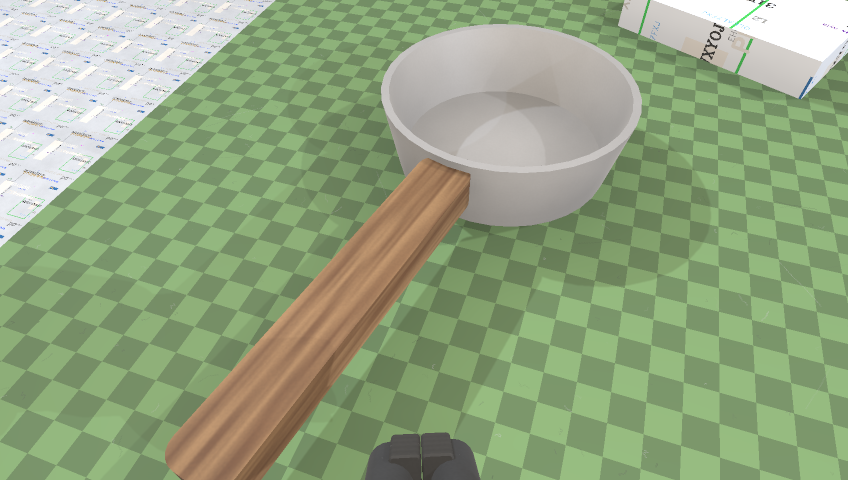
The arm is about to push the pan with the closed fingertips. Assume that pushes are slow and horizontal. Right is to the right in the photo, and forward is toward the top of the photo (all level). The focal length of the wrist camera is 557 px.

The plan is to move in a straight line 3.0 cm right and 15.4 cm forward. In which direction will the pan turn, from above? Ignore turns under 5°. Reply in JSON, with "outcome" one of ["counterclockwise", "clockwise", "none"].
{"outcome": "none"}

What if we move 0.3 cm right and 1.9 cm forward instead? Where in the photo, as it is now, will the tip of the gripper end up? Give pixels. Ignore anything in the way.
(433, 394)
